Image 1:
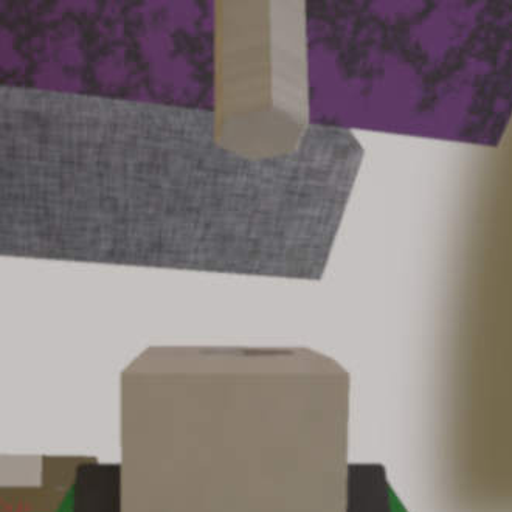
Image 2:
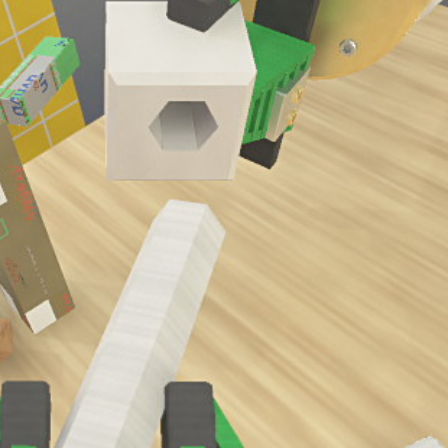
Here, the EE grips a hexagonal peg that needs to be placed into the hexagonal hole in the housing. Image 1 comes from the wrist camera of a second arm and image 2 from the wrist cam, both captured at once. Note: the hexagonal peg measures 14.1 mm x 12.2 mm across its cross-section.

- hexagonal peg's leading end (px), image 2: (189, 224)
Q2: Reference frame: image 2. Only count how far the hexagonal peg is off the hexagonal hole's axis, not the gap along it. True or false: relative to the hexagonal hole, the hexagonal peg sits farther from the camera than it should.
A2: False
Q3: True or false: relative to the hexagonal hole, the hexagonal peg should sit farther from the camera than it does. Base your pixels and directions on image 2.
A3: True
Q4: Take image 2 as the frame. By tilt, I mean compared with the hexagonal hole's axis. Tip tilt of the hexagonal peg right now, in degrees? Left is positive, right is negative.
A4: -20°
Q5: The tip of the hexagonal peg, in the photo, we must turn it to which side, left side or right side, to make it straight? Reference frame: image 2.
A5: left
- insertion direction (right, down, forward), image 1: [0.00, 0.99, 0.12]
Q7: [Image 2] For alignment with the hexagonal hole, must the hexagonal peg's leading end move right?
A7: yes
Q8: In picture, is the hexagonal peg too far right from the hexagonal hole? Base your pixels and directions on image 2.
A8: No
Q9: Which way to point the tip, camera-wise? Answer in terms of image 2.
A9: Toward the camera.
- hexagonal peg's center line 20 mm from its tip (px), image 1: (258, 17)
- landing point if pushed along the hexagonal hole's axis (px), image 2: (176, 120)
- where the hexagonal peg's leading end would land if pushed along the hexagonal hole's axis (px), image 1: (258, 351)
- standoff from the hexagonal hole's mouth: 0.0308 m
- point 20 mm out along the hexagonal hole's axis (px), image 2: (191, 191)
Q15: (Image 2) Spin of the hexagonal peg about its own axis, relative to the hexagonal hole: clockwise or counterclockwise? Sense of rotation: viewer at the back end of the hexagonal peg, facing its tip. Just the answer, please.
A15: counterclockwise
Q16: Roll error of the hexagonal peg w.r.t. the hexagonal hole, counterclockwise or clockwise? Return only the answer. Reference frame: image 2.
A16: counterclockwise
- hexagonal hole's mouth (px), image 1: (246, 352)
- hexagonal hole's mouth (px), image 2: (183, 127)
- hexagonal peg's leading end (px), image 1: (260, 136)
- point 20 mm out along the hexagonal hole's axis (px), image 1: (248, 212)
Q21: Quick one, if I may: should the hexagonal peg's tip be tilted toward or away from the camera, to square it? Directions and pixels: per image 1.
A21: Away
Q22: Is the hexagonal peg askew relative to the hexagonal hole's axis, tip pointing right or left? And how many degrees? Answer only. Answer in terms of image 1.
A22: right, 1°
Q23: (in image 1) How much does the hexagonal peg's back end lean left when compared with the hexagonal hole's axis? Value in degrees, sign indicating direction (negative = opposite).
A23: +1
